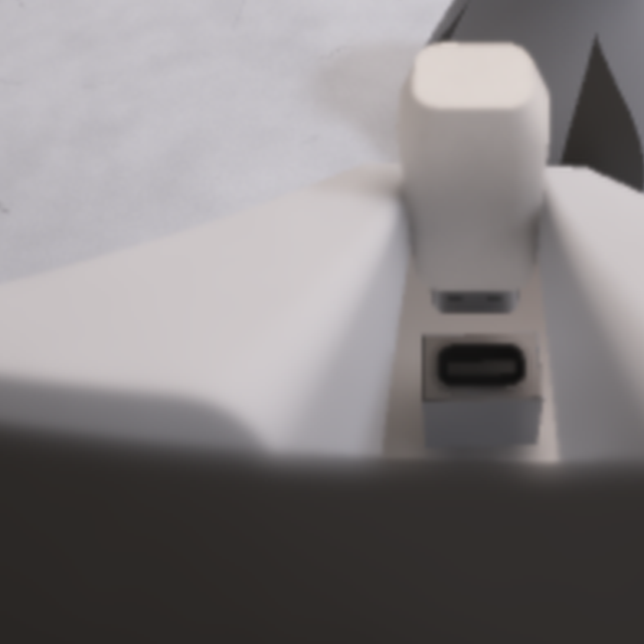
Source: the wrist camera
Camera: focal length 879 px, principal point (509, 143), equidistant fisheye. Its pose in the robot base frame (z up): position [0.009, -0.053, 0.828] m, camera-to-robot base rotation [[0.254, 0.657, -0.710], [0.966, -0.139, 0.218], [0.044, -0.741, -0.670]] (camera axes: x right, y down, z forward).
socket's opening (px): (481, 365)
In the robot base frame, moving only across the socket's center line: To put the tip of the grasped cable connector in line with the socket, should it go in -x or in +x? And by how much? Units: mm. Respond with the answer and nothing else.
+x, 6.0 mm
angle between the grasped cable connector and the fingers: 52.9°
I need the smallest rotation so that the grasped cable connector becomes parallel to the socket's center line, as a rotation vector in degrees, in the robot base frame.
[-4, -11, 0]
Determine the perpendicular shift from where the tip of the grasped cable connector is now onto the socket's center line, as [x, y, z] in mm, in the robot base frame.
[6.0, -0.3, 0.0]
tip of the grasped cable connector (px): (475, 292)
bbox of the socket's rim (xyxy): [436, 343, 526, 387]
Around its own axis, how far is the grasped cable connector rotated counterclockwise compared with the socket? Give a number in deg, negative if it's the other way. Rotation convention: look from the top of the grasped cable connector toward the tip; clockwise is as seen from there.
-2.8
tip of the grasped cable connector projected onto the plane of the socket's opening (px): (474, 333)
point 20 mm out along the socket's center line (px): (484, 282)
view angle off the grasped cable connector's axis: 26.7°
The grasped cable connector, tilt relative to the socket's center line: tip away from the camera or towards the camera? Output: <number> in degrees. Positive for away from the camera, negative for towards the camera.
11.5
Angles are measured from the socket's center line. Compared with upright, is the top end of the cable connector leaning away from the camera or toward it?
toward
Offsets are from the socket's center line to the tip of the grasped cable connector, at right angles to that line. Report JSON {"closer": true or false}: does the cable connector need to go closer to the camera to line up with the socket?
{"closer": true}
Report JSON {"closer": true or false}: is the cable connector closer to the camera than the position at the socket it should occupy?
{"closer": false}
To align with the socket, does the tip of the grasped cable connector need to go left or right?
right
